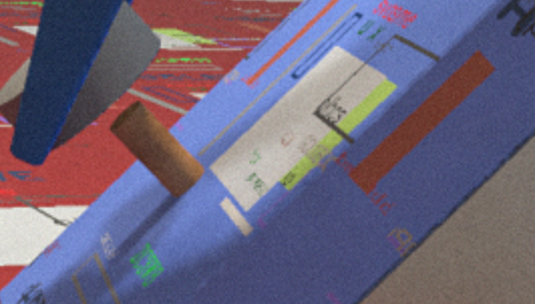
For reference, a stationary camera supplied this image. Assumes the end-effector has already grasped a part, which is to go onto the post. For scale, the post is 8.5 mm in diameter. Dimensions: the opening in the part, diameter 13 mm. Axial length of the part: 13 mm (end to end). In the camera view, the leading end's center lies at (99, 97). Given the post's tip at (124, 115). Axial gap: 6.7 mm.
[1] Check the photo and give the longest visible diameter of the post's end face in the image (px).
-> 42 px

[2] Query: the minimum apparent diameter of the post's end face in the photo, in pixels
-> 9 px

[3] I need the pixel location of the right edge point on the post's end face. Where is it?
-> (139, 101)

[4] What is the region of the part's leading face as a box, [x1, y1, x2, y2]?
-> [37, 39, 162, 155]

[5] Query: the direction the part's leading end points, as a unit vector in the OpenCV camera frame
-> [0.67, 0.73, 0.14]

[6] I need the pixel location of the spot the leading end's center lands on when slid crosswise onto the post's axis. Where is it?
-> (102, 92)

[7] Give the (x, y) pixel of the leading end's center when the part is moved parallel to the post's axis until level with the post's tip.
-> (122, 120)

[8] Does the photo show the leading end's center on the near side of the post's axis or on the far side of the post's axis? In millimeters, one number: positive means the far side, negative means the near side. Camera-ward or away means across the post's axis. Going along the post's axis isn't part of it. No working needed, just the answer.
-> -1.6

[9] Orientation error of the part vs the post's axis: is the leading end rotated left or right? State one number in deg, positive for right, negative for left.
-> -1.3

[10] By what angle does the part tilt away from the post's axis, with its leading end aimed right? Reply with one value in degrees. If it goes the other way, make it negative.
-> -1.3

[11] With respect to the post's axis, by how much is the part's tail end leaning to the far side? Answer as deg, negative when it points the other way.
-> 1.8

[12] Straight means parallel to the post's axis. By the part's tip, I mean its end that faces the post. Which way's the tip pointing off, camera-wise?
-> Toward the camera.
